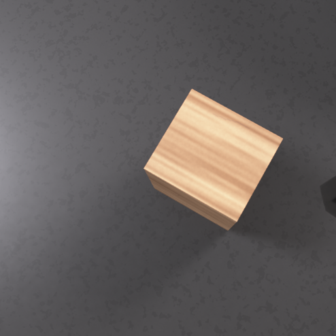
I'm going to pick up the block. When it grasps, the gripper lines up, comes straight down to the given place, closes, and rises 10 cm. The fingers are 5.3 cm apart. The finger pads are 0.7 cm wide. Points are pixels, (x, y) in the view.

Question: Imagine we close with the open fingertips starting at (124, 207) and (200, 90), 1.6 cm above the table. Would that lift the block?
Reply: Yes.
